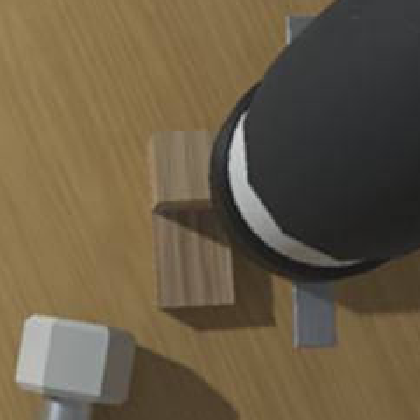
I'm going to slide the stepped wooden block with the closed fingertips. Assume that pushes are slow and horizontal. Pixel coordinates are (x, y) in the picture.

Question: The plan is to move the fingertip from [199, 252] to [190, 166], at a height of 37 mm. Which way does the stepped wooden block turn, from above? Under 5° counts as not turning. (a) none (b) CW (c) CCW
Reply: a
